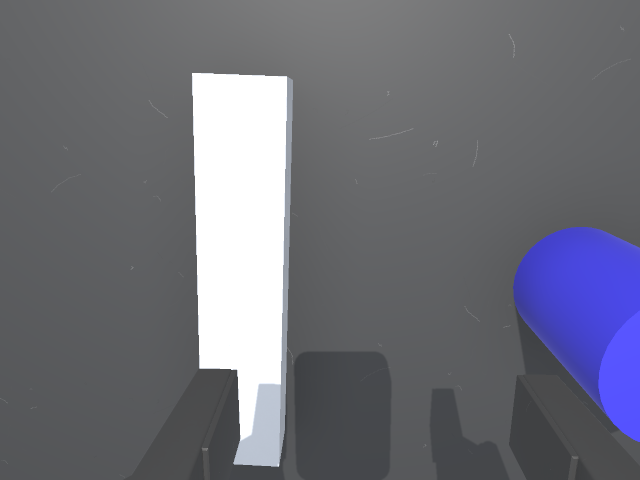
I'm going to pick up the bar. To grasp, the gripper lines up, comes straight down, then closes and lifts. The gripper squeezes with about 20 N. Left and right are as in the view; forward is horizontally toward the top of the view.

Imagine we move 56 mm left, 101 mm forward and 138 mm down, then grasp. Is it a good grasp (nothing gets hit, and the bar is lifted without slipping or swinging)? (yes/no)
no

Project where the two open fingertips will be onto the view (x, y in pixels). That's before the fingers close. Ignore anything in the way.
(164, 33) and (307, 32)

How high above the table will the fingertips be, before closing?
6 mm

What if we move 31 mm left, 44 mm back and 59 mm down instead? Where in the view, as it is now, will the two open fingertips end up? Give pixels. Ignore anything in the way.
(191, 417) and (364, 421)

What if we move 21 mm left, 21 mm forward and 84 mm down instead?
(223, 234) and (390, 236)

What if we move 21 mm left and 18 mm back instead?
(158, 465) and (419, 471)

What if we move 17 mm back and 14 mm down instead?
(251, 429) and (489, 434)

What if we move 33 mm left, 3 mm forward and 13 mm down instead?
(123, 363) and (369, 367)

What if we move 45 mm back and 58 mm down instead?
(272, 422) and (448, 426)

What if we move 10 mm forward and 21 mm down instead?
(251, 328) and (489, 332)
